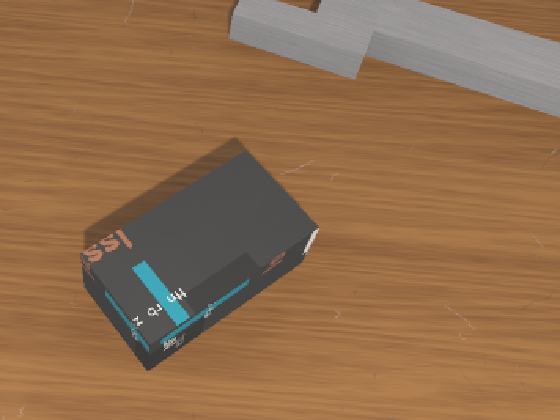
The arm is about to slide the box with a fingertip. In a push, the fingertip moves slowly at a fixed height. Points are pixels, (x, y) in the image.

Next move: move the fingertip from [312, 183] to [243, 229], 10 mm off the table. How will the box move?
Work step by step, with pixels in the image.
In the image, it goes mostly left.
The center of mass is at [197, 258].
The push's line passes through the center of mass.
Pushing left, through the center of mass, slides it with almost no turn.
Answer: It slides along with almost no turn.
